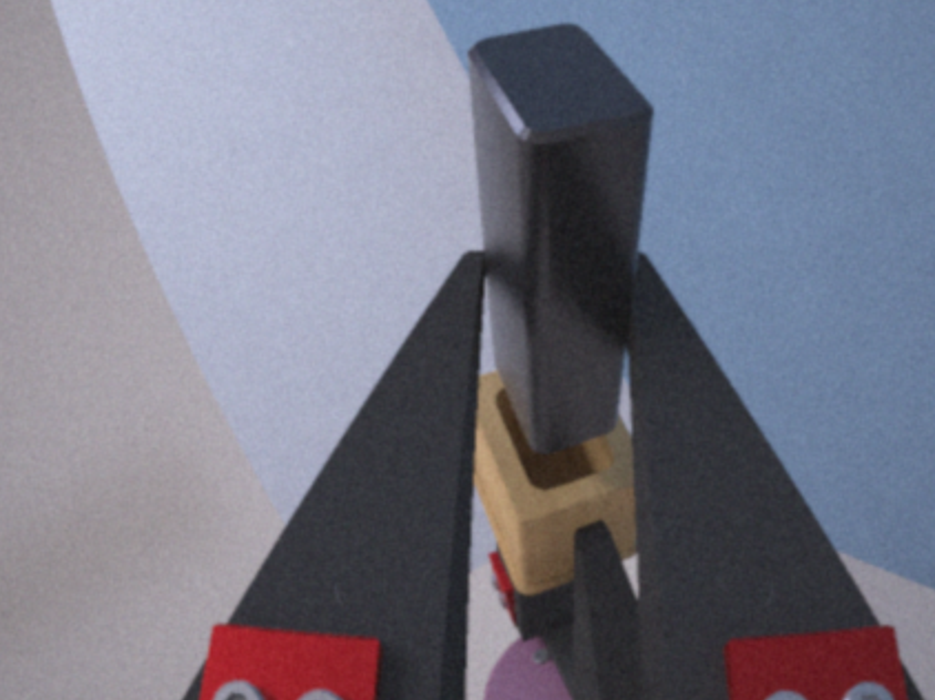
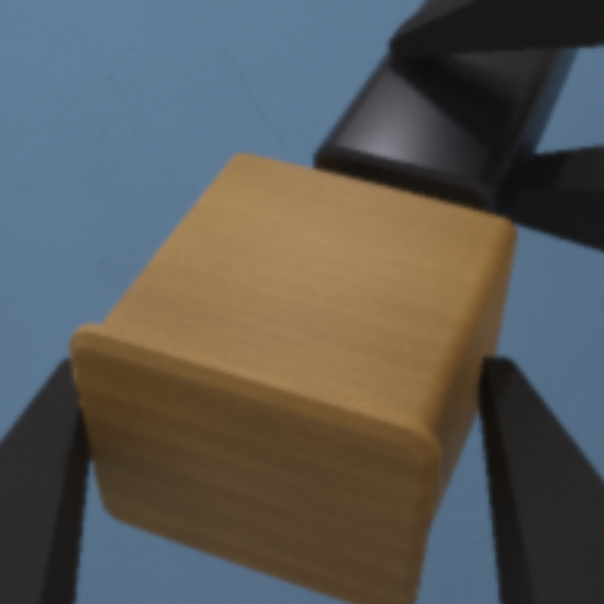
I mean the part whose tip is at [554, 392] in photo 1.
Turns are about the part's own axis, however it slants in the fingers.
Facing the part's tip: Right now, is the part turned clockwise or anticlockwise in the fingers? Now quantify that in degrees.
Clockwise, 22°
